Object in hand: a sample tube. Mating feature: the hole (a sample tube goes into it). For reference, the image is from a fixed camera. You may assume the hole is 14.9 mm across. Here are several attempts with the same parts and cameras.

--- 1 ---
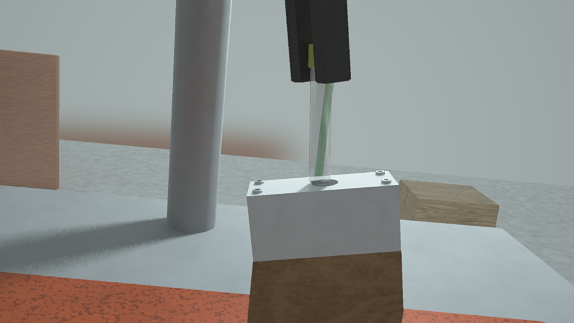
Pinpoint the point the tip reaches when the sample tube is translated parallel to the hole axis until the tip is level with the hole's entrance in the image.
[319, 183]

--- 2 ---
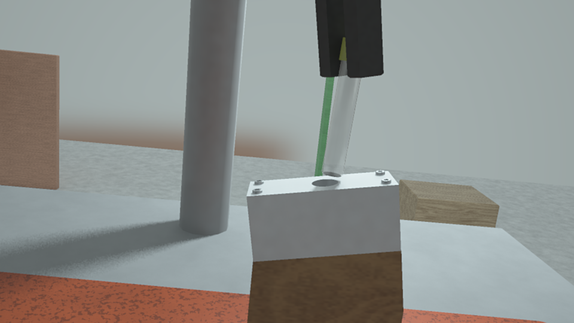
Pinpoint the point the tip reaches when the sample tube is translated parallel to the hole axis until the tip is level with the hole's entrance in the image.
[332, 180]

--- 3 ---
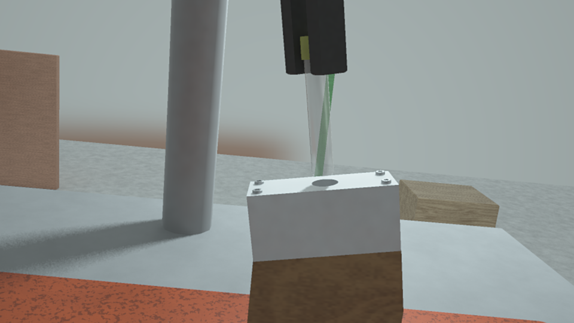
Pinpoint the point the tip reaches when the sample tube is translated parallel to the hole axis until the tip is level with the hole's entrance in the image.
[323, 183]

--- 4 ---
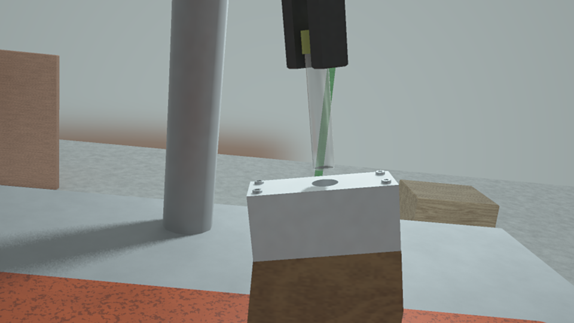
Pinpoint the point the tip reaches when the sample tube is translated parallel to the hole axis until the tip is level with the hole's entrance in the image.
[324, 182]

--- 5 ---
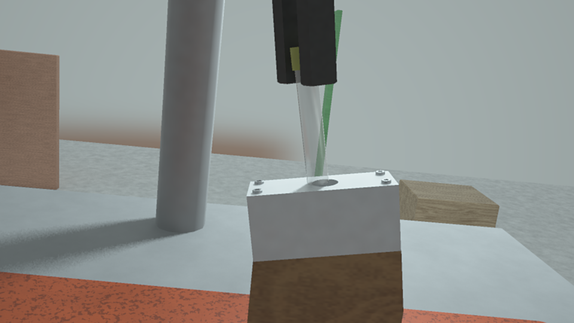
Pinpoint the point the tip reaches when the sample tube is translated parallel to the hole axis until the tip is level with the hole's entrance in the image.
[318, 183]

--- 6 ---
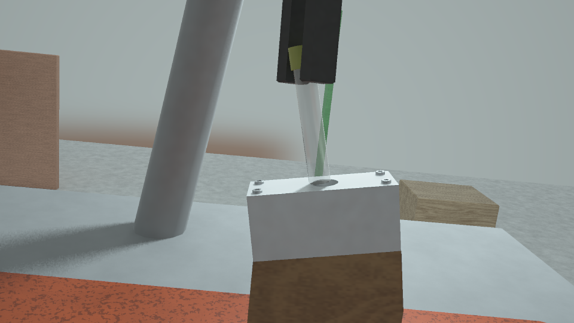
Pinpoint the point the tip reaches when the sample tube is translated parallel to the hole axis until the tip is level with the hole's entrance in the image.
[319, 183]

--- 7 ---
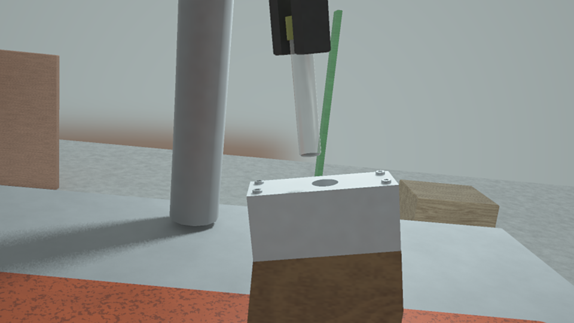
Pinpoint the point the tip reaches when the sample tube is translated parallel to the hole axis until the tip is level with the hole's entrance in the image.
[312, 182]
